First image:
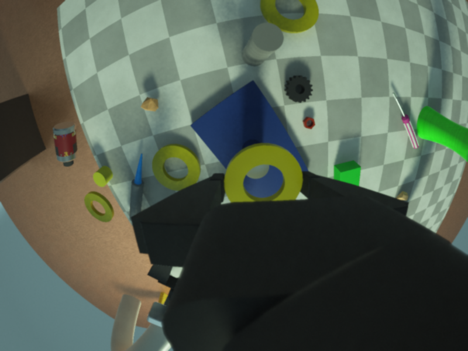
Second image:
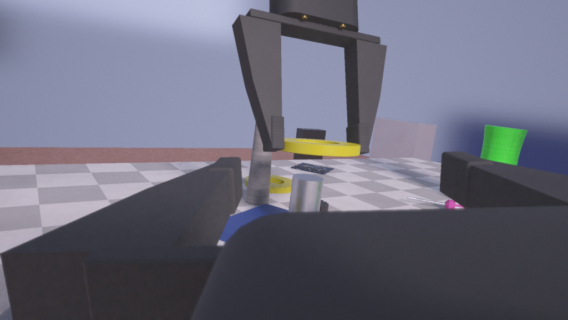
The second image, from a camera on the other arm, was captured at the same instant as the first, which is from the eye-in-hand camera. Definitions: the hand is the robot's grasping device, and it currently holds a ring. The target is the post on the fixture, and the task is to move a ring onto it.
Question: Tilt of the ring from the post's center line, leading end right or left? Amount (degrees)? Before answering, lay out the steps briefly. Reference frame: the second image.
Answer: Leading end at (316, 151)
10 mm back along its center line: (317, 138)
If it were straight, that would be at (318, 138)
The difference has a component of 0.6 px left
At about 1.31 px/mm, that's 0.6 / 1.31 = 0.5 mm
Its tail end leans asin(0.5 / 10) = 3° that way, so its leading end points right
Answer: Right, 3°
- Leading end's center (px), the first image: (263, 180)
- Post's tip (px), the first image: (256, 167)
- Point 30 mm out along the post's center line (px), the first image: (259, 184)
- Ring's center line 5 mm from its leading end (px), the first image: (263, 182)
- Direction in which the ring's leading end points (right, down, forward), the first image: [0.02, -0.42, 0.91]
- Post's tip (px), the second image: (308, 177)
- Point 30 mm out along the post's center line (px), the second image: (313, 139)
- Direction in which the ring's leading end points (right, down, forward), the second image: [-0.07, 0.99, 0.12]
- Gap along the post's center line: 21.0 mm
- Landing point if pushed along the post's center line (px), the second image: (313, 177)
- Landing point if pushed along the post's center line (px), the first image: (260, 168)
